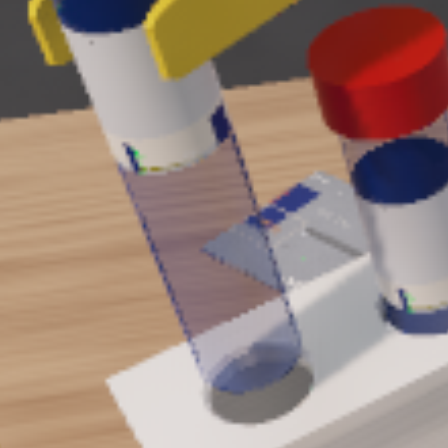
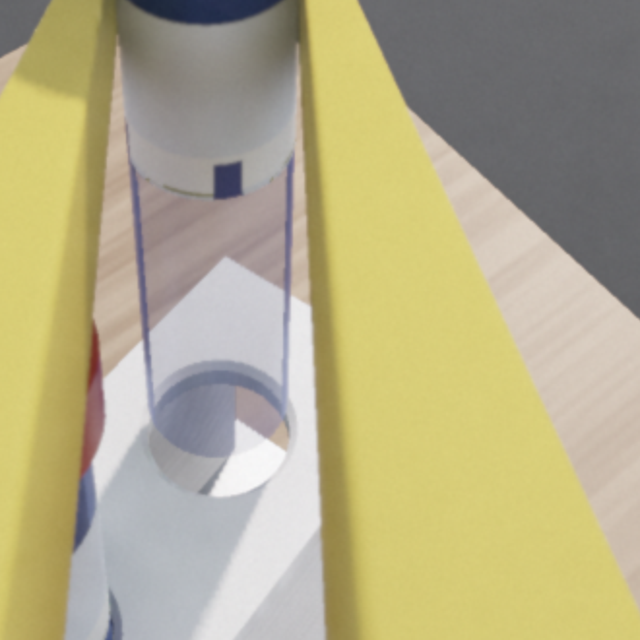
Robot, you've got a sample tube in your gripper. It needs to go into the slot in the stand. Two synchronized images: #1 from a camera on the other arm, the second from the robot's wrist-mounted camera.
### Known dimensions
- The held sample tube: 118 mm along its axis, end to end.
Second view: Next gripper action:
It's lined up and straight, so guide it straight in.
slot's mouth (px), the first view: (259, 381)
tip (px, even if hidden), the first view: (251, 357)
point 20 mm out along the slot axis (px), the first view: (235, 314)
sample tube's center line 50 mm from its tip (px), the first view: (184, 172)
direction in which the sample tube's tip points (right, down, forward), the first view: [0.18, 0.68, 0.72]
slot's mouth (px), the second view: (218, 426)
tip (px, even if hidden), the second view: (217, 397)
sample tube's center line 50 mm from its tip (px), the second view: (212, 182)
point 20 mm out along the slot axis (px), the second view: (217, 350)
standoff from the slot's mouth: 8 mm
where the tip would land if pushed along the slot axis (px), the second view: (218, 425)
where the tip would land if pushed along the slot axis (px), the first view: (260, 382)
